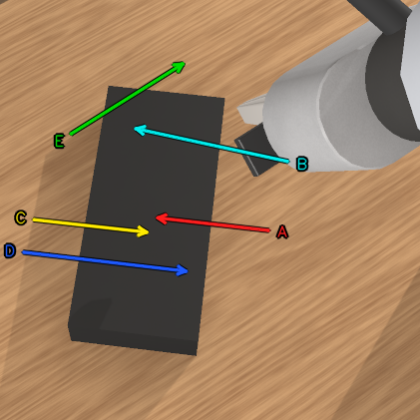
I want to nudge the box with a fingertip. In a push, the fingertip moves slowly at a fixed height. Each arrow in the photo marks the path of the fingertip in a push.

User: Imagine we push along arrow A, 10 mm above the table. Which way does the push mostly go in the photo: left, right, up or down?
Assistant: left

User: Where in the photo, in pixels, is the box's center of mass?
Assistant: (150, 215)

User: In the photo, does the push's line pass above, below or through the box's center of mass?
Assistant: Through it

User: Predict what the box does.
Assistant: It slides along with almost no turn.
